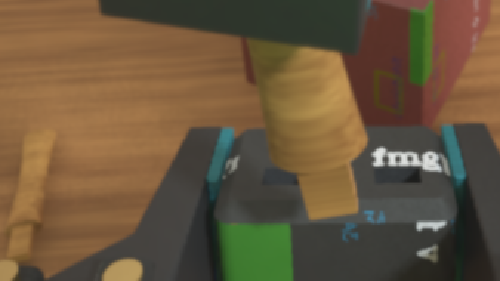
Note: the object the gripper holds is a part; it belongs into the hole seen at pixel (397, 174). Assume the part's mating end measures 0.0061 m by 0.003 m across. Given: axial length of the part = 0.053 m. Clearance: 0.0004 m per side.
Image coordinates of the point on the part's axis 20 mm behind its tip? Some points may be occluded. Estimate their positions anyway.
(303, 88)
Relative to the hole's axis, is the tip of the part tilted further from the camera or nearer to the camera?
Further
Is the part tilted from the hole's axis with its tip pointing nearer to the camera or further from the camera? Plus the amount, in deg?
Further, 11.6 degrees
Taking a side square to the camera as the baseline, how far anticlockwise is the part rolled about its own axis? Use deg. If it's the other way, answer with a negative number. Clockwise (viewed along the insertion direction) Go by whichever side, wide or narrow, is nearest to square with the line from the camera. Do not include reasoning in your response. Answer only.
-9.8
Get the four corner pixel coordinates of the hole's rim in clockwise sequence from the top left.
(373, 166), (419, 166), (421, 183), (374, 183)
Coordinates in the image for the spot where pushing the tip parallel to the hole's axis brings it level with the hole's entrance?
(335, 255)
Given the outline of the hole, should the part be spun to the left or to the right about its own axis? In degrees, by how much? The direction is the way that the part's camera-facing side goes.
Left, 2.3 degrees
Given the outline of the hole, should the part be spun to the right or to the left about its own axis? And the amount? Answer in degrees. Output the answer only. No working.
Left, 2.3 degrees
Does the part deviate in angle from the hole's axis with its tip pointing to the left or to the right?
Right
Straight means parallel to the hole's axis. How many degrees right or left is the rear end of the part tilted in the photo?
7.6° left.
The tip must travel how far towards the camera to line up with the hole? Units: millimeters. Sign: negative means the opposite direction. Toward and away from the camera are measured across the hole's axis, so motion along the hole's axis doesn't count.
-15.6
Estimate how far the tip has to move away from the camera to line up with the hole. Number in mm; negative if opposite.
15.6
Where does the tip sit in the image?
(333, 206)
